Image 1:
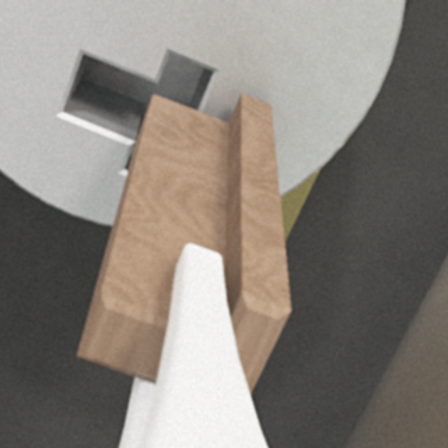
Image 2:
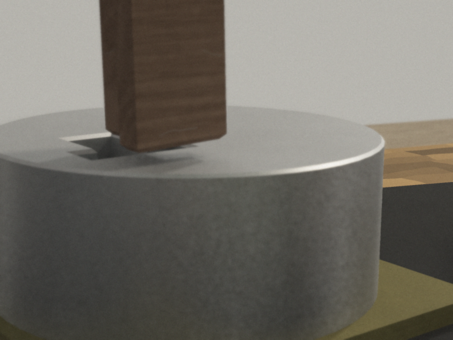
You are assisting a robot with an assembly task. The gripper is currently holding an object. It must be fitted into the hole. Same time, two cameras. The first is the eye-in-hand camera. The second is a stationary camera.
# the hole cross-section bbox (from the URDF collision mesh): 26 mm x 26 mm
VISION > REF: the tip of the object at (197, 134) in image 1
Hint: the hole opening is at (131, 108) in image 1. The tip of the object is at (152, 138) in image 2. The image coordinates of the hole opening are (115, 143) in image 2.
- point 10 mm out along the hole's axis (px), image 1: (127, 120)
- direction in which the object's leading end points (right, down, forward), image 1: [0.09, -0.49, 0.87]
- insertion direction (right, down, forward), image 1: [0.07, -0.46, 0.88]
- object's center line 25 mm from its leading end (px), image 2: (148, 22)
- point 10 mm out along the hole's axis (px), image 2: (114, 100)
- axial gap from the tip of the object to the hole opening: 3 mm
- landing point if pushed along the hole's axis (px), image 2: (153, 153)
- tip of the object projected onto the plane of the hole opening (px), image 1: (197, 130)
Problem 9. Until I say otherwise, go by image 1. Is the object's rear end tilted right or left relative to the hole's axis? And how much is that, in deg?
left, 1 deg
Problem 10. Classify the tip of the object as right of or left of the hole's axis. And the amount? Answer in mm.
right, 14 mm
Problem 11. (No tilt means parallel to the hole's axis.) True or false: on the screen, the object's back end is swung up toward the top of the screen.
False
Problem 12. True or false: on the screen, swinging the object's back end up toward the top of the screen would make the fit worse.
False
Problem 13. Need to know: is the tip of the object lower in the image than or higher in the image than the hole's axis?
lower
